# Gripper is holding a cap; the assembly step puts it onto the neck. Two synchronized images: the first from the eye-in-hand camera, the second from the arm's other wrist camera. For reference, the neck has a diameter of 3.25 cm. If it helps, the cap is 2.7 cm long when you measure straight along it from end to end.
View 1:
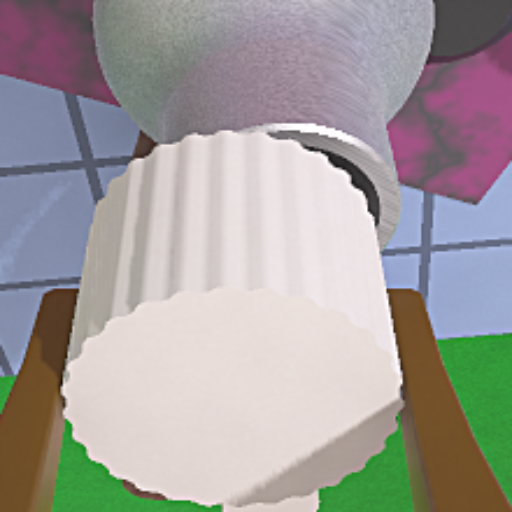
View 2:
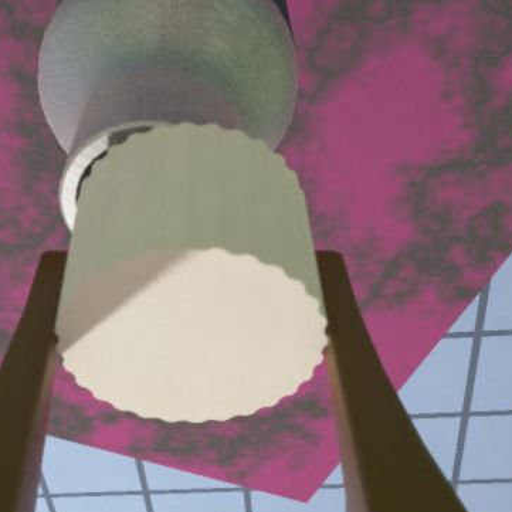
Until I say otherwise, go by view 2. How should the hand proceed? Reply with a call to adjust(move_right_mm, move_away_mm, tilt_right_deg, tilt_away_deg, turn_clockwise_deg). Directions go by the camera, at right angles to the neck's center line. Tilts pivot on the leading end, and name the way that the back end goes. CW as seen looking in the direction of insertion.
adjust(-6.5, 1.5, -2, -5, 0)
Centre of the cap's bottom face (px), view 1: [232, 247]
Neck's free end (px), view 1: [281, 219]
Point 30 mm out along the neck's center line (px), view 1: [299, 410]
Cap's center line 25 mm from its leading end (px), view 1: [232, 397]
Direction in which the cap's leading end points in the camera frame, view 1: [0.00, -0.64, 0.77]
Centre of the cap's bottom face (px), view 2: [191, 216]
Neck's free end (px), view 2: [153, 205]
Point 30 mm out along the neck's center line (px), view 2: [137, 333]
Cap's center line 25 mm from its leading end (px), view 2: [191, 335]
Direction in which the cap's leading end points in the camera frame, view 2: [0.00, -0.64, 0.77]
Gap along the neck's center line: 0.0040 m
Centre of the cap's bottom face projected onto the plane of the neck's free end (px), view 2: [192, 202]
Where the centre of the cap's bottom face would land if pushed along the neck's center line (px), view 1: [231, 225]
